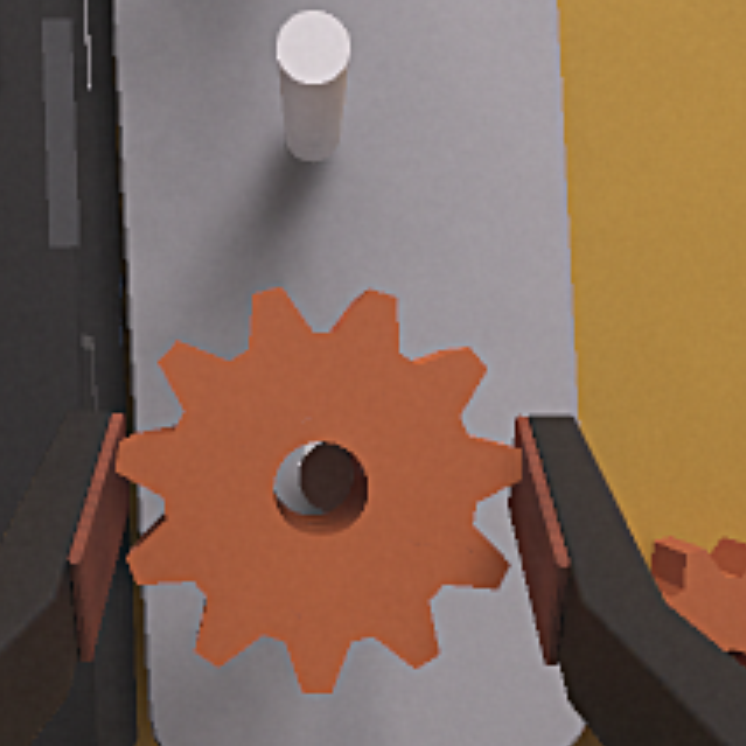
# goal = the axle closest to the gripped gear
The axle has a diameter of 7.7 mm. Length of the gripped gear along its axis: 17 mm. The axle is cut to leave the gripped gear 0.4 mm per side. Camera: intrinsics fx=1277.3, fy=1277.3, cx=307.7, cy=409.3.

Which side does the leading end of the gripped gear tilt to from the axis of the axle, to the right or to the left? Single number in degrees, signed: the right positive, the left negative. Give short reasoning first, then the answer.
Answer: Leading end at (312, 474)
10 mm back along its center line: (317, 482)
If it were straight, that would be at (312, 479)
The difference has a component of 4.9 px to the right
At about 10.45 px/mm, that's 4.9 / 10.45 = 0.5 mm
Its tail end leans asin(0.5 / 10) = 3° that way, so its leading end points to the left
Answer: -3
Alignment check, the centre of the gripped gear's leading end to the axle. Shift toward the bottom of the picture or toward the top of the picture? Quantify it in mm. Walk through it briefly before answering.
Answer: Leading end at (312, 474), axle at (335, 476)
Gap along the axis ≈ 2.1 mm
Pushed straight on, it lands at (312, 473)
Its miss has a component of 3.4 px toward the top of the picture
Scale that way ≈ 9.51 px/mm
Offset = 3.4 / 9.51 = 0.4 mm
Answer: down, 0.4 mm
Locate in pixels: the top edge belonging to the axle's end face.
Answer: (335, 439)
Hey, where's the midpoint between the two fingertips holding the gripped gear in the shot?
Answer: (319, 460)
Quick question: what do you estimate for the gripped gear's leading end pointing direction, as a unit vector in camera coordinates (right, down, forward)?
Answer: [-0.04, -0.03, 1.00]
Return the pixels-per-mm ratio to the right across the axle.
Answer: 9.5
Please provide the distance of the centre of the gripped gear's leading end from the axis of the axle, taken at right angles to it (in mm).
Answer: 2.5 mm
